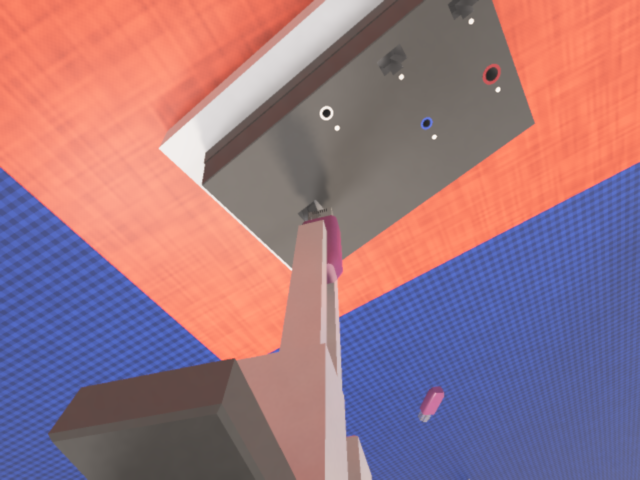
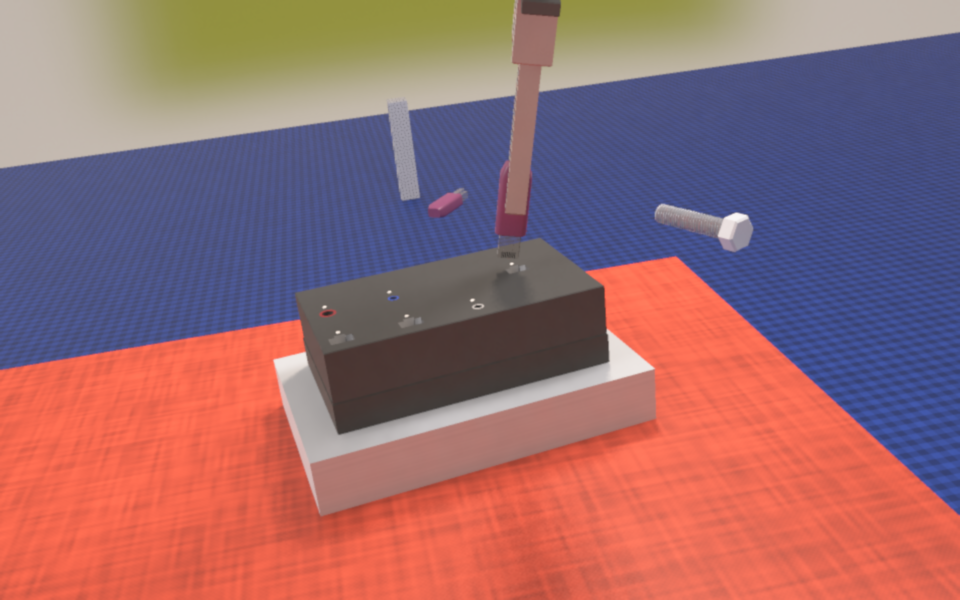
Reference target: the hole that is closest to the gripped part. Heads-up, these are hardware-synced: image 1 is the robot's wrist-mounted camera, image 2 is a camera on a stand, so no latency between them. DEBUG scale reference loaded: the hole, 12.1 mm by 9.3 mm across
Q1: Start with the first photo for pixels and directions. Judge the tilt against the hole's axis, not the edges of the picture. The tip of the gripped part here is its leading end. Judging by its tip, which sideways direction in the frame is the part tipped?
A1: Right
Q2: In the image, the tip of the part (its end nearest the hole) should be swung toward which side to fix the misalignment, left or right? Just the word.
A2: left
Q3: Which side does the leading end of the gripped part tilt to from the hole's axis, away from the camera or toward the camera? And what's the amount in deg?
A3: Away, 8.9°
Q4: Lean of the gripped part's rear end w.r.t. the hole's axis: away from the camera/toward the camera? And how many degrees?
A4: Toward, 8.9°
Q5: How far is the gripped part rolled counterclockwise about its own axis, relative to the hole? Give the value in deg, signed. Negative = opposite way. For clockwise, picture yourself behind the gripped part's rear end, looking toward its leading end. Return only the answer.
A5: -21.6
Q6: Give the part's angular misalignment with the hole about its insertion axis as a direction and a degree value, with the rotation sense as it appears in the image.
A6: clockwise 21.6 deg
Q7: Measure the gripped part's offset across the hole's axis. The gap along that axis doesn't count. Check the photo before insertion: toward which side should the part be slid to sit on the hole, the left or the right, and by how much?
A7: The left, 4.5 mm
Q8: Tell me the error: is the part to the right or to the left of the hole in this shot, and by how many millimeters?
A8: To the right, 4.5 millimeters
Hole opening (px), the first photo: [310, 211]
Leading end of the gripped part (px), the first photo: [321, 215]
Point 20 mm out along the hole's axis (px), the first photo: [317, 231]
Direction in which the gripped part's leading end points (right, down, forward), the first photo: [0.02, -0.47, 0.88]
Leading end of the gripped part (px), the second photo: [507, 255]
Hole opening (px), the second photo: [517, 269]
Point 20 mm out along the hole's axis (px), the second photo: [514, 235]
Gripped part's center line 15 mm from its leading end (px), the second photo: [510, 231]
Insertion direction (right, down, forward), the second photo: [0.10, 0.91, 0.40]
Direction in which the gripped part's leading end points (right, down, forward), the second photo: [-0.07, 0.84, 0.54]
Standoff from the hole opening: 8.9 mm
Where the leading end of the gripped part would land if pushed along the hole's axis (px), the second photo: [509, 270]
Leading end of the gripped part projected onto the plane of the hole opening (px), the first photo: [318, 207]
